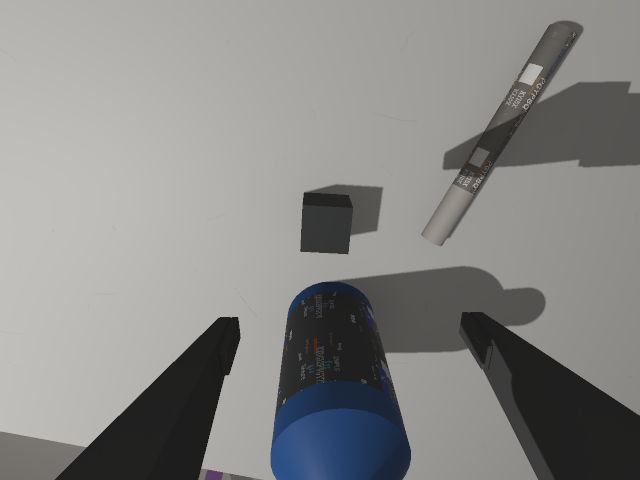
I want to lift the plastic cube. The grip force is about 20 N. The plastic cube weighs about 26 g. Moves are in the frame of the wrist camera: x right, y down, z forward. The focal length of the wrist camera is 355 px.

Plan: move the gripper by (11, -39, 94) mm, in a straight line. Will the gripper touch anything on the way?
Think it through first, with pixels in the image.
Path of the gripper's tip: (350, 324) to (355, 219)
Height above the table: 142 mm to 40 mm
Nothing is in the way.
Answer: No.
